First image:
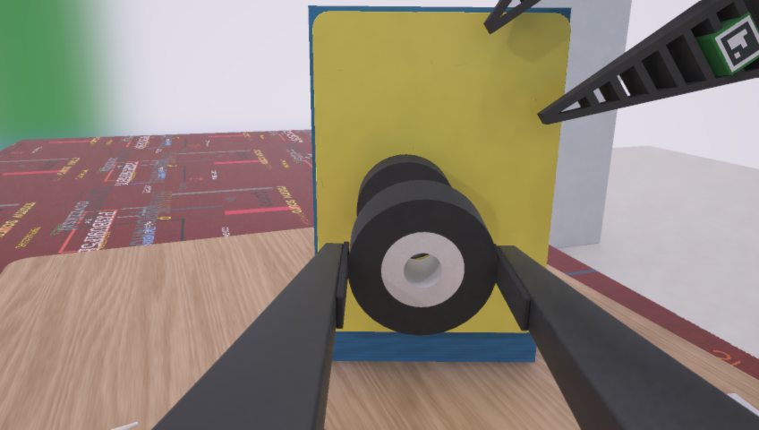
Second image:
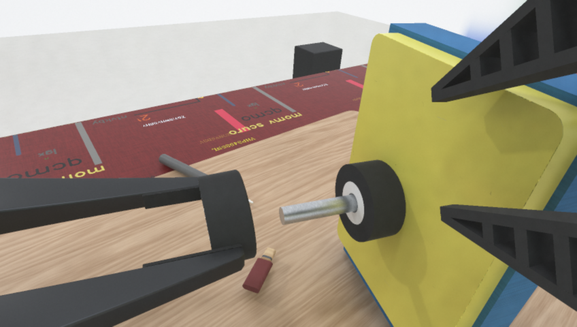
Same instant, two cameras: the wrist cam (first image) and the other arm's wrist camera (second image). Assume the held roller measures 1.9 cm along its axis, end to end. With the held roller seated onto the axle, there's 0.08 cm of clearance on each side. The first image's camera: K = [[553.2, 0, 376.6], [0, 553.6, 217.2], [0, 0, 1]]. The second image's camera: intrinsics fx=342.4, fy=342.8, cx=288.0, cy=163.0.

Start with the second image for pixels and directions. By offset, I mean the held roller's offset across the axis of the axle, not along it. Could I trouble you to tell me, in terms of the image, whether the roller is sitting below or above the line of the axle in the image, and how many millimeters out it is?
Above, 4.8 mm

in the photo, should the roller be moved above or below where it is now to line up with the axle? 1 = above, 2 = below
2

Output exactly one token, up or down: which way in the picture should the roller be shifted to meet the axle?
down

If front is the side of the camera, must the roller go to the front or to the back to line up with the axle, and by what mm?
To the back, 4.8 mm.

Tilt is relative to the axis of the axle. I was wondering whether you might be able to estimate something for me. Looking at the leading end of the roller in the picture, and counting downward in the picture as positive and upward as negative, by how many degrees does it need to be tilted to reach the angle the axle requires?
+3°

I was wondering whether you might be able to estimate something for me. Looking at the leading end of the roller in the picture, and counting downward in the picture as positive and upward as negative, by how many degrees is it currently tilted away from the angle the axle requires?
-3°

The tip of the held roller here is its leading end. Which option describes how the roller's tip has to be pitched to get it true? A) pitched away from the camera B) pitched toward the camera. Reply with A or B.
A
